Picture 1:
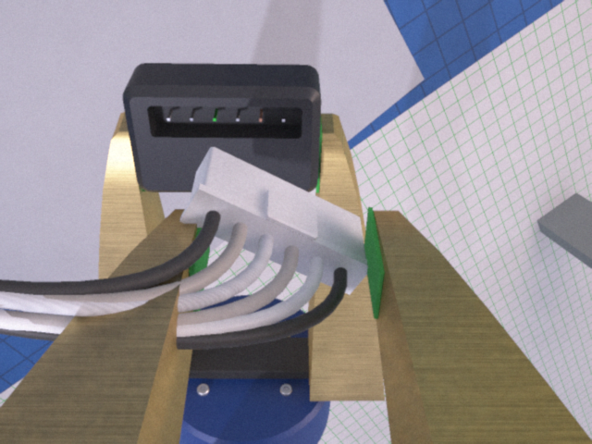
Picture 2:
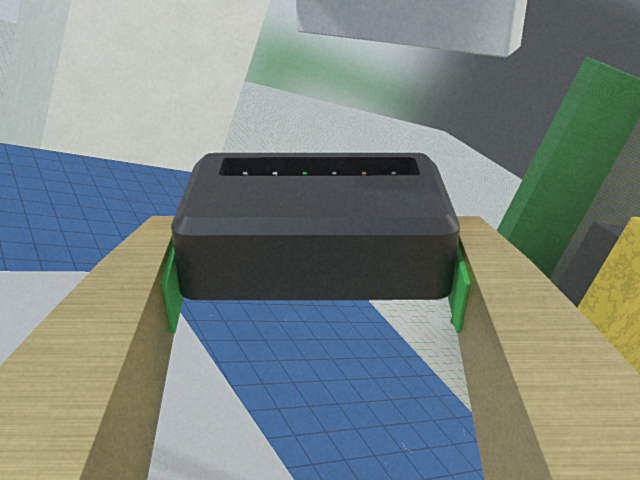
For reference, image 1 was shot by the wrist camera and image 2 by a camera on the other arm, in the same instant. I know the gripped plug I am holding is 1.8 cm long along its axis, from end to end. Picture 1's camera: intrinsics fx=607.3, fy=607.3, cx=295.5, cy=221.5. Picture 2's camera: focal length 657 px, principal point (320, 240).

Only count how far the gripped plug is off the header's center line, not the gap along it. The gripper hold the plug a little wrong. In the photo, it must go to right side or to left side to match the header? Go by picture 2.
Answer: Left side
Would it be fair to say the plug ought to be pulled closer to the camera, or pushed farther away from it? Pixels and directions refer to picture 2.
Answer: pushed
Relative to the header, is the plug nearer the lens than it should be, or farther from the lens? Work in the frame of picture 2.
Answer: Nearer
